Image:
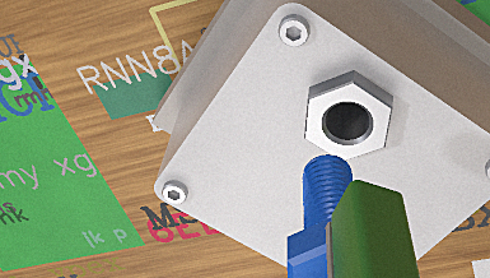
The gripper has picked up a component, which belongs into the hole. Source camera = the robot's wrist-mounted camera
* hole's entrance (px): [347, 124]
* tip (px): [327, 173]
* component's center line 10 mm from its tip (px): [328, 206]
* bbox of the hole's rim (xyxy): [325, 104, 369, 142]
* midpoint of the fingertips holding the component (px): [331, 265]
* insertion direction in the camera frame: [0.10, -0.74, 0.66]
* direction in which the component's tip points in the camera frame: [0.00, -0.75, 0.66]
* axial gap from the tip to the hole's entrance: 27 mm
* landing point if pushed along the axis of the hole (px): [335, 96]
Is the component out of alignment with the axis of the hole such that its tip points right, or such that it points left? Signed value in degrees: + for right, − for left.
-6
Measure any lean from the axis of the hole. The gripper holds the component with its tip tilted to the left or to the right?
The tip is tilted to the left.
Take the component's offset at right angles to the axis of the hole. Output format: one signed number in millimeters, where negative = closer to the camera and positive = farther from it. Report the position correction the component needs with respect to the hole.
7
